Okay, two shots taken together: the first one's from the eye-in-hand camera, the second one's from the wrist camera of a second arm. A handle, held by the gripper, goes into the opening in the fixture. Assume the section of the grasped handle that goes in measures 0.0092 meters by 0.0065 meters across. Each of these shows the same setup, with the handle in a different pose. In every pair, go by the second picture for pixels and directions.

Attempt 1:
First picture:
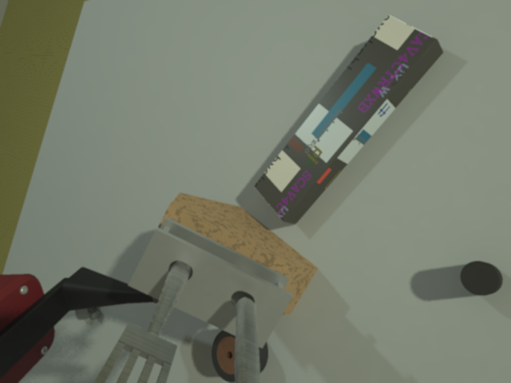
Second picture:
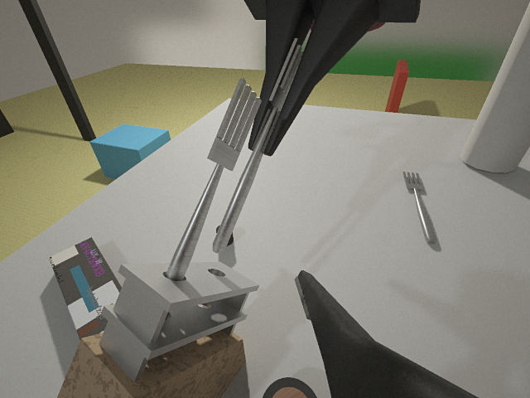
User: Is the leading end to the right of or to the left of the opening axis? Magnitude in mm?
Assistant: 5 mm left
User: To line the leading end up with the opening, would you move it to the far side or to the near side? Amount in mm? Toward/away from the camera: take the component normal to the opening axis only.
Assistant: 2 mm to the near side
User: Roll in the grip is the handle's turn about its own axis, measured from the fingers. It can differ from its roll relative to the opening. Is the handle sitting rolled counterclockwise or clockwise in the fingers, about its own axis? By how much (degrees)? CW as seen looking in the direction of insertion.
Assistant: 0°
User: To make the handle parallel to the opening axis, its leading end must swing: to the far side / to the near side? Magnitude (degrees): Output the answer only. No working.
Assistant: 1° to the far side
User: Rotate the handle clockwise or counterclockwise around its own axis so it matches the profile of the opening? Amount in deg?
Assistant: 0°
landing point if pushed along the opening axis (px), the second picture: (209, 268)

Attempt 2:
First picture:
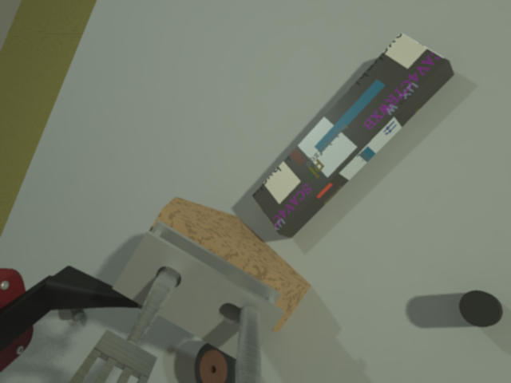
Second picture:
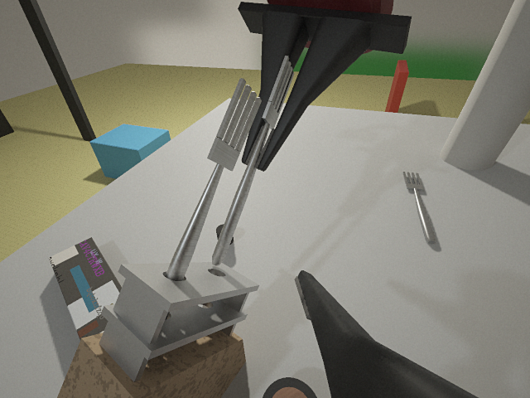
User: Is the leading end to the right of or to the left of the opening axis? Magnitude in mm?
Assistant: 3 mm left
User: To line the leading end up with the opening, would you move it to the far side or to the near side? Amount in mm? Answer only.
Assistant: 9 mm to the near side
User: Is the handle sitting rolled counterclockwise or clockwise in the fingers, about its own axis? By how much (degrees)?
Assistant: 5° counterclockwise
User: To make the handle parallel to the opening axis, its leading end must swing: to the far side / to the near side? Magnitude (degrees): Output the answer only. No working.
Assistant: 1° to the near side
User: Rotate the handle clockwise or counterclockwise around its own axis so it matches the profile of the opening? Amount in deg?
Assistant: 9° clockwise
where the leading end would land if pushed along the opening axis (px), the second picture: (214, 266)

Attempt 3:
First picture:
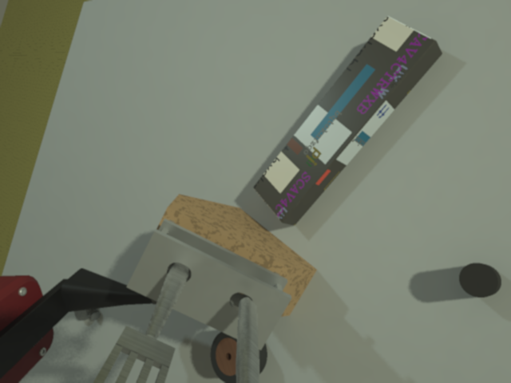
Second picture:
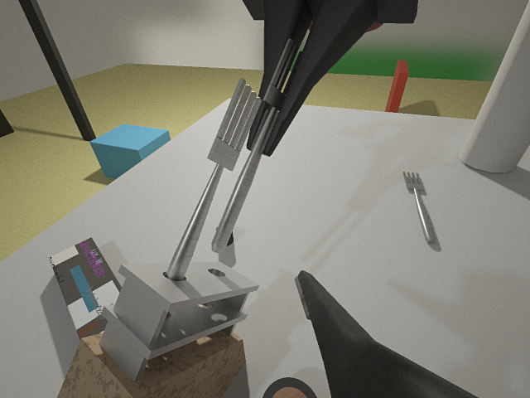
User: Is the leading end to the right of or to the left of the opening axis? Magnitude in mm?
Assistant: 5 mm left
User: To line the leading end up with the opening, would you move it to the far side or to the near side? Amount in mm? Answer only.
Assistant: 4 mm to the near side
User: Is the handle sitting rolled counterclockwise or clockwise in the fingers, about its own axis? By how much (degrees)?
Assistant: 21° clockwise
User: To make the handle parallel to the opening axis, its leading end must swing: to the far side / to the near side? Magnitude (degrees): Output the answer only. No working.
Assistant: 0°
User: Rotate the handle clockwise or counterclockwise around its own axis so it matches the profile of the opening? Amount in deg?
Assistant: 21° counterclockwise
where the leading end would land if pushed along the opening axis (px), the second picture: (209, 267)
